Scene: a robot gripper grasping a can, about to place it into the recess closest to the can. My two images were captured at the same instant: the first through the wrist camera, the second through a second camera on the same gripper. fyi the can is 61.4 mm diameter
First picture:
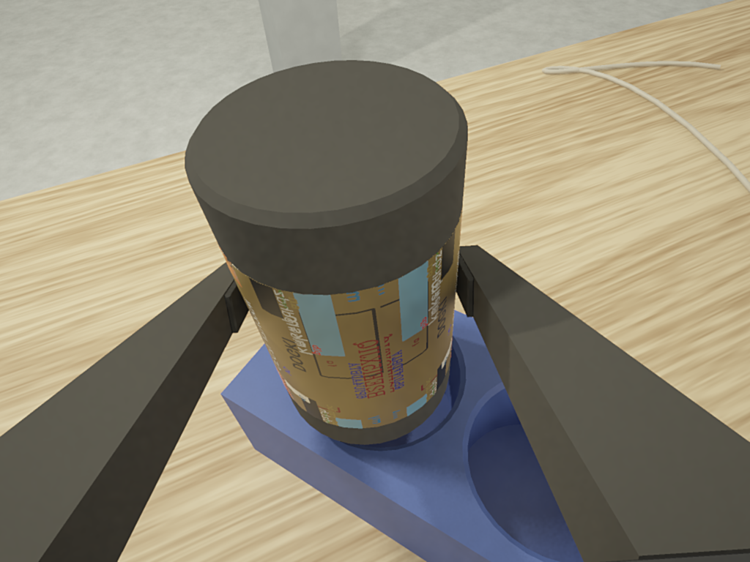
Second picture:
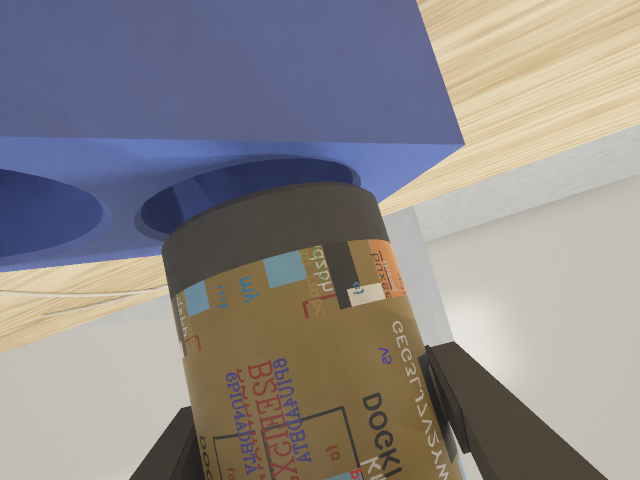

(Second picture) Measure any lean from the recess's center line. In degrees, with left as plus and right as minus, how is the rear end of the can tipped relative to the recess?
-2°
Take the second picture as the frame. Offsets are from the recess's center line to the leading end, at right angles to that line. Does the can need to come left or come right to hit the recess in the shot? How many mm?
Left, 4 mm
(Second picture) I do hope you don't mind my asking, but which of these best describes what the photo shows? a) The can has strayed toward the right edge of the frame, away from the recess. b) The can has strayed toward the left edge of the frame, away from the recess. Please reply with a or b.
a
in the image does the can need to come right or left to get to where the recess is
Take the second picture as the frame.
left
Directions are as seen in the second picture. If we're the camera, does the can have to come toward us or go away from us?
away from us
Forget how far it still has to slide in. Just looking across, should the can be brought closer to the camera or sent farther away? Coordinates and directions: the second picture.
farther away
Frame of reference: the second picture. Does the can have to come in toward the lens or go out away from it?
out
